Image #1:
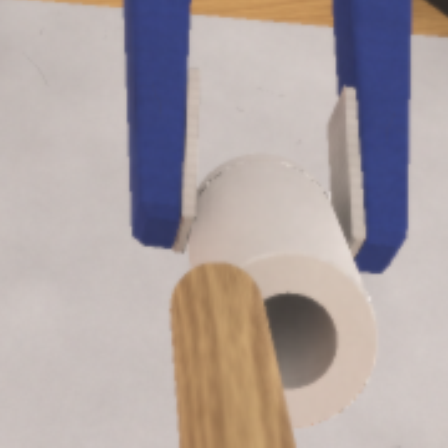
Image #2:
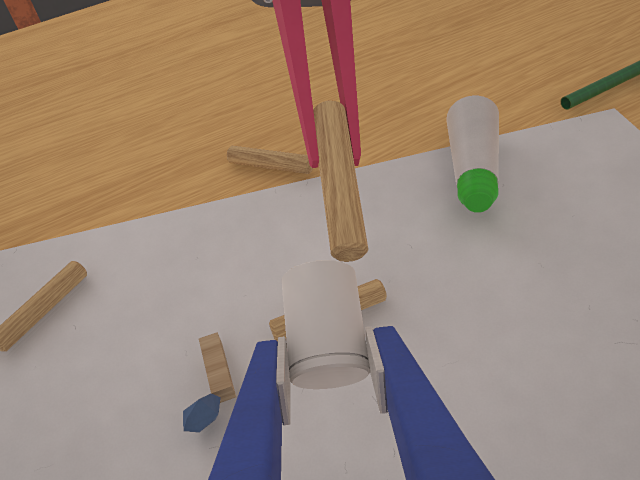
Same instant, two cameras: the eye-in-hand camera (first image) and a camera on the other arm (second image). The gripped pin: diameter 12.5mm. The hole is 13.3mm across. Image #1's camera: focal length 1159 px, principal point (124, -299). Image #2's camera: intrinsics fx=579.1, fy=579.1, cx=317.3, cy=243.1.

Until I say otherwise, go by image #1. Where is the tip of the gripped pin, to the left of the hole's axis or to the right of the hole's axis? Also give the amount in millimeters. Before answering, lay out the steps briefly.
Tip at (216, 303), hole at (289, 341)
Gap along the axis ≈ 3.8 mm
Pushed straight in, it lands at (213, 289)
Its miss has a component of 63.5 px to the left
Scale that way ≈ 7.27 px/mm
Offset = 63.5 / 7.27 = 8.7 mm
=> 8.7 mm left

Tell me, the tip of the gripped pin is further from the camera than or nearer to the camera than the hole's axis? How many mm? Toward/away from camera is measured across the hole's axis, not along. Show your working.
Image #1: tip at (216, 303), hole at (289, 341)
Image #2: tip at (350, 254), hole at (318, 276)
Let g be the gap along the axis, d the offset away from image #1's camera, and s the offset to the right in image #1
s ≈ -8.7 mm
In image #1 it looks -6.3 mm out along the axis: 0.5 g + 0.86 d + 0.04 s = -6.3
In image #2 it looks 5.9 mm out along the axis: 0.9 g - 0.4 d + 0.13 s = 5.9
Solving: g = 3.8 mm, d = -9.1 mm
=> 9.1 mm nearer

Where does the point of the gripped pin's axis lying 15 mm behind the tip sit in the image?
(225, 369)

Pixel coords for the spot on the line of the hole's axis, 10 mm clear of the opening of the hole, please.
(300, 384)

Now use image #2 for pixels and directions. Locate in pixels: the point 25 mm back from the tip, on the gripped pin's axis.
(340, 191)

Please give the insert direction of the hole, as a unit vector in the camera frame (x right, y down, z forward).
[0.11, 0.87, -0.48]

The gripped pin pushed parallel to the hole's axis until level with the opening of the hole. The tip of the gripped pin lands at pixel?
(351, 265)
